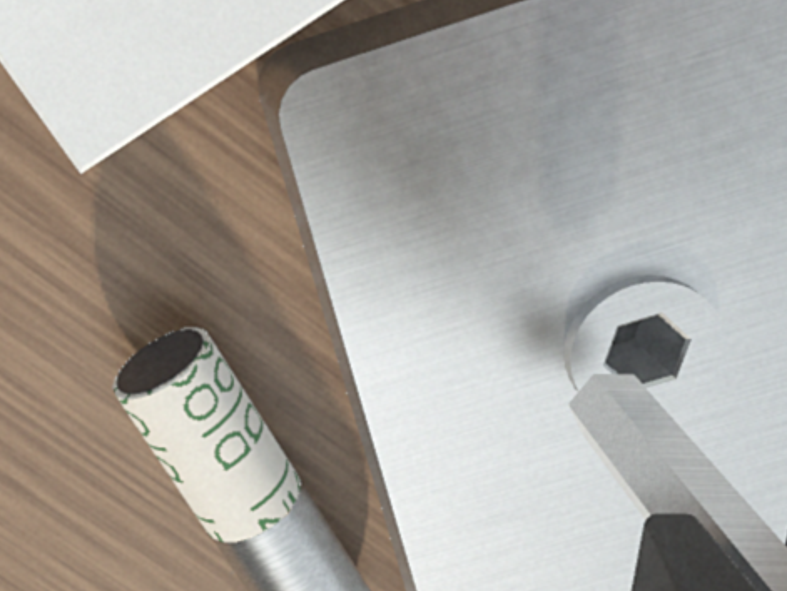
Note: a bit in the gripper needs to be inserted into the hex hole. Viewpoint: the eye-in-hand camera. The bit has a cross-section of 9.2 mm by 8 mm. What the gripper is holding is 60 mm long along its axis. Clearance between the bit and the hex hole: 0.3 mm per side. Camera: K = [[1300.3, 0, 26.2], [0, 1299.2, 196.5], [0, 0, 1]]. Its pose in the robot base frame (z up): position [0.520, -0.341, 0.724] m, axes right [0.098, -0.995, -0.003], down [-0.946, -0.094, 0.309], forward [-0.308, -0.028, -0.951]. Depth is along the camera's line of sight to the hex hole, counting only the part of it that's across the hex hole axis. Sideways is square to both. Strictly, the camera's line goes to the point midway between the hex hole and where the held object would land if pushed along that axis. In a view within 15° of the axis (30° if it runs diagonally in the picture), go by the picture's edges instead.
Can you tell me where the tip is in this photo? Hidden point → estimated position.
[606, 403]
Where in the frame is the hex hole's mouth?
[647, 352]
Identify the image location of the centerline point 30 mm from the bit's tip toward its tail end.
[729, 555]
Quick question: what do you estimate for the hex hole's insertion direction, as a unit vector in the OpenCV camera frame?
[0.00, -0.31, 0.95]
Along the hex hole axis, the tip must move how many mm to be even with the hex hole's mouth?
7.5 mm
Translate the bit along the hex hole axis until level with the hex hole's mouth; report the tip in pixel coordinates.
[580, 374]
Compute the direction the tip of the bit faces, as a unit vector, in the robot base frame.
[0.02, -0.03, -1.00]
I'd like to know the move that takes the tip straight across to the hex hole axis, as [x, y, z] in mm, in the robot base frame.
[3.7, -7.3, 0.0]
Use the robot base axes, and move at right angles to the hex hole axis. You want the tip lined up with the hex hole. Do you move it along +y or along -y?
-y
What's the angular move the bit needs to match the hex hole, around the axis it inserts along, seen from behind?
20 degrees counterclockwise
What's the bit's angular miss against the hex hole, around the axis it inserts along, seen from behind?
20 degrees clockwise
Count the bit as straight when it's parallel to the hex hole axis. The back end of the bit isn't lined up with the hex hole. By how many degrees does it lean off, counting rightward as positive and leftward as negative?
-2°
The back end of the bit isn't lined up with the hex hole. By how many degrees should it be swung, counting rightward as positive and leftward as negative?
+2°
